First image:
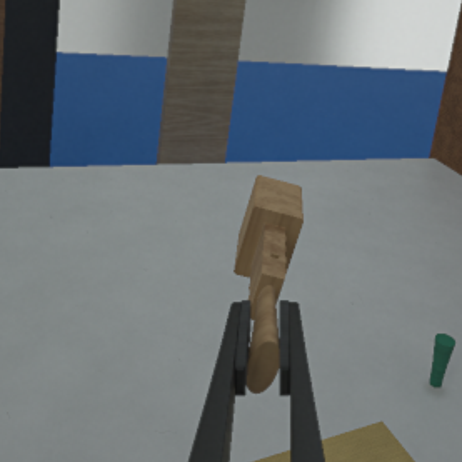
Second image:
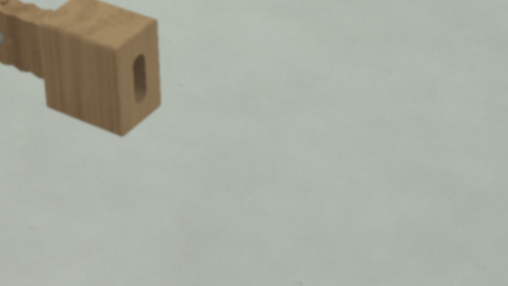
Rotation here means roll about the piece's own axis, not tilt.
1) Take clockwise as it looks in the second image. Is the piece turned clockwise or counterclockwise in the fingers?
counterclockwise
